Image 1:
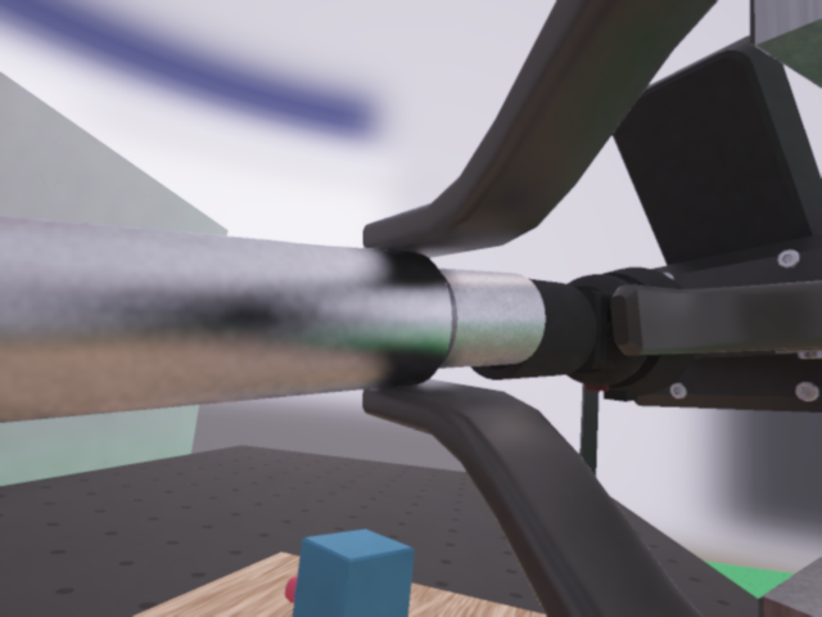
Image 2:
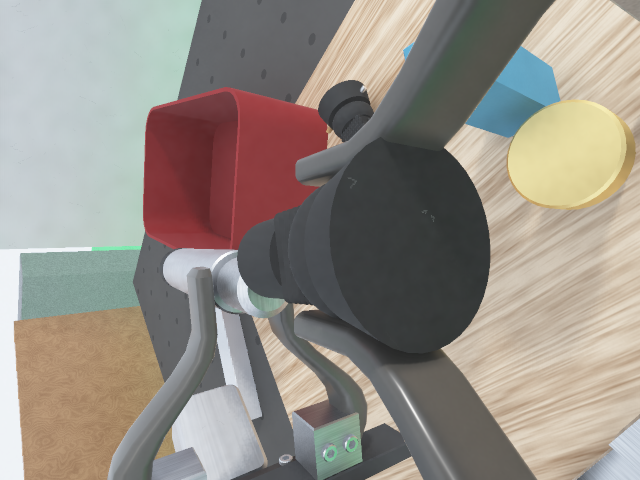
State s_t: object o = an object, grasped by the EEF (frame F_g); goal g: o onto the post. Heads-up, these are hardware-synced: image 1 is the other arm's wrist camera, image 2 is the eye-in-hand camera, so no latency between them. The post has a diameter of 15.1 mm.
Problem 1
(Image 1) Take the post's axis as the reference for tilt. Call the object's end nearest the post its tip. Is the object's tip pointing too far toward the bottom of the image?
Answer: No
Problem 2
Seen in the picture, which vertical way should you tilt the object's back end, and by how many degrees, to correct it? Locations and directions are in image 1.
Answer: Up, 2°
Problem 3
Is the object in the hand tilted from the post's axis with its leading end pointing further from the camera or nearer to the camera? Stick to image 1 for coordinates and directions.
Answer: Nearer
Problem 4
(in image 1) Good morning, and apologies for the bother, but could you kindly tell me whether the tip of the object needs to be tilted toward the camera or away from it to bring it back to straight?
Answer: Away
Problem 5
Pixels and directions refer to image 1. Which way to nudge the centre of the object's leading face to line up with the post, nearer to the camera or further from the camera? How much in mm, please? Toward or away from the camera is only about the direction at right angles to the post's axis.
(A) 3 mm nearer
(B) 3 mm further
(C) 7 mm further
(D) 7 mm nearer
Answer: D
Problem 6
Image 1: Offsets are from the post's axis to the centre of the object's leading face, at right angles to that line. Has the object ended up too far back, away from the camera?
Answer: Yes
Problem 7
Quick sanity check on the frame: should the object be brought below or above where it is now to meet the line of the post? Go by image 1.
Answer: Above
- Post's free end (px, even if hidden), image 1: [518, 318]
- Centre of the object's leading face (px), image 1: [492, 327]
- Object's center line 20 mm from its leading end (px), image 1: [558, 328]
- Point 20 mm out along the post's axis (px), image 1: [592, 318]
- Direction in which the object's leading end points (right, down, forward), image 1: [-0.78, -0.04, -0.63]
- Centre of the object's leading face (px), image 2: [273, 259]
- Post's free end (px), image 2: [268, 288]
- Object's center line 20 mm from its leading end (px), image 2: [315, 253]
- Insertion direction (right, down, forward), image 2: [-0.51, 0.01, 0.86]
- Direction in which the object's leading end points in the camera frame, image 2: [-0.52, 0.09, 0.85]
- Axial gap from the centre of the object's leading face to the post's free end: 1 mm
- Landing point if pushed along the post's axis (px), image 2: [272, 258]
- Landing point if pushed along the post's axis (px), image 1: [488, 327]
